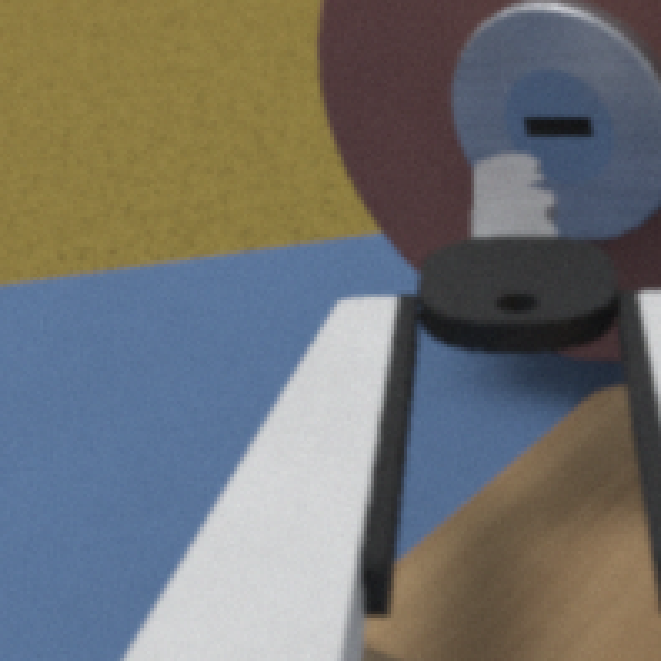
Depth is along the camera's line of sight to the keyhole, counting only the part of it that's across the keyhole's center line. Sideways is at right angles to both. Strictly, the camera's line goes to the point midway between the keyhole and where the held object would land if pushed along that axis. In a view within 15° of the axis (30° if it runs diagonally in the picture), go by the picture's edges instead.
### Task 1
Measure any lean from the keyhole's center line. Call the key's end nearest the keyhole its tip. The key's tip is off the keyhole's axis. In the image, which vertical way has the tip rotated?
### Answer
Up

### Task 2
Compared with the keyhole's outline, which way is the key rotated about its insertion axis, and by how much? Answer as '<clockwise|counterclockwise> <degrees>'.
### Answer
clockwise 10

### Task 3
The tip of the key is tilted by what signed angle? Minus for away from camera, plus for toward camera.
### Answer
-26°
